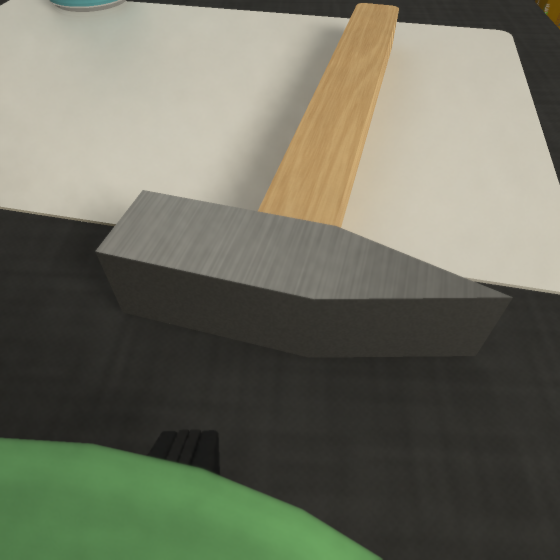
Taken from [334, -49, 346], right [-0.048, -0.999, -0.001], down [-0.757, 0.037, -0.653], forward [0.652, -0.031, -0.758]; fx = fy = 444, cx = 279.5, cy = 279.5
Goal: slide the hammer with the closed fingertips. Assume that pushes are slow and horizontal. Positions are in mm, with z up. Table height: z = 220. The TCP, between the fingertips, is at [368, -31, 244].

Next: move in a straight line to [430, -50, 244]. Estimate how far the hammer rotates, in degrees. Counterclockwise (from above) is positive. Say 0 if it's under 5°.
0

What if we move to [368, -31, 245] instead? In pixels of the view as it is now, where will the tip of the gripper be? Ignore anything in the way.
[191, 464]
